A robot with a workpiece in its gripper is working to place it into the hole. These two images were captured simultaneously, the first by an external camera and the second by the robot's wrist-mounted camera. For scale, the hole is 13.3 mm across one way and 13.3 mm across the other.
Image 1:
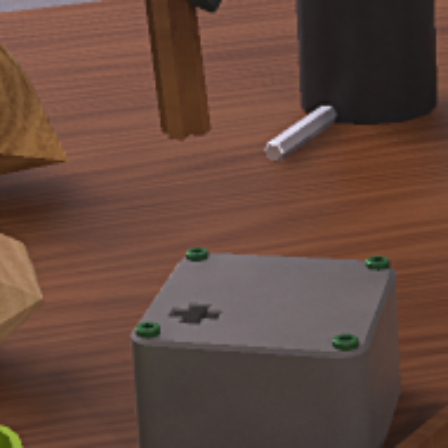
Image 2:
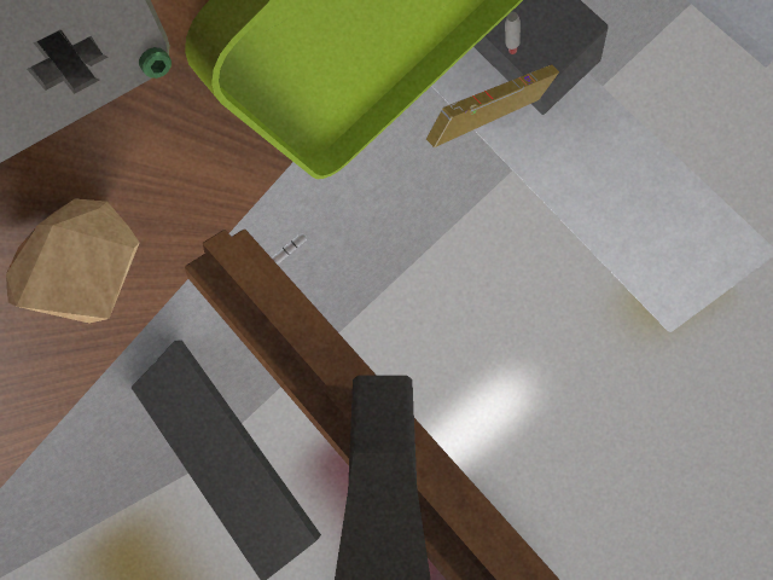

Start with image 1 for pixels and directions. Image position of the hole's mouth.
[195, 313]
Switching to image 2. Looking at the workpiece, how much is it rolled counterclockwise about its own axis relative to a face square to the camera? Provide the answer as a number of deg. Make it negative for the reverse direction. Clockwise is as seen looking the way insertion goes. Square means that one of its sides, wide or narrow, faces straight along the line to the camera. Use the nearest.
-14
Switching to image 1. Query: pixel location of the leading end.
[186, 131]
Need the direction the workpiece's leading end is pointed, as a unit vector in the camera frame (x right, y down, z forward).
[0.14, 0.97, 0.22]
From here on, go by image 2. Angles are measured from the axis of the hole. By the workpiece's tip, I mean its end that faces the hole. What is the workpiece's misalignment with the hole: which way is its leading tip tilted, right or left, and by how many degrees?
Left, 4 degrees
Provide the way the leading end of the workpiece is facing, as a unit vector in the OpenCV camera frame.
[-0.67, -0.73, 0.14]
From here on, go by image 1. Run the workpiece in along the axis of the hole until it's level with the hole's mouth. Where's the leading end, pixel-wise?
[197, 314]
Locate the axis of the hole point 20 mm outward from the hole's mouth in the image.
[191, 245]
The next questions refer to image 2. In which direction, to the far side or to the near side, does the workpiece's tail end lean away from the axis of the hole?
far side
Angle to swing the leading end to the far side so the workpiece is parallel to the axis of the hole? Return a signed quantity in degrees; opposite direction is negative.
2
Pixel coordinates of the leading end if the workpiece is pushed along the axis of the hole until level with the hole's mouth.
[68, 59]
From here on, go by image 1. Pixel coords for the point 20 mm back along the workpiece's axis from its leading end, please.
[177, 62]
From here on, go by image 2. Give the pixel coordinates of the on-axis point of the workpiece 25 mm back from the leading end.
[304, 353]
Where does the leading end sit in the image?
[215, 251]
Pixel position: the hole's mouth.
[69, 62]
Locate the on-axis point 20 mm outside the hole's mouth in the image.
[120, 129]
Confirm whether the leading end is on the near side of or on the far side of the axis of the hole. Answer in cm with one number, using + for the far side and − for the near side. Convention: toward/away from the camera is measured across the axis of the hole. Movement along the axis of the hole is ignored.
-0.07
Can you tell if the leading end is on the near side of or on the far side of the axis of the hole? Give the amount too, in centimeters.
0.07 cm to the near side
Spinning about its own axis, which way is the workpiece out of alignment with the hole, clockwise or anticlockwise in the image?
It's out clockwise.
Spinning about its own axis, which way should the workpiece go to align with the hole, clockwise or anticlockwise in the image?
It should go anticlockwise.
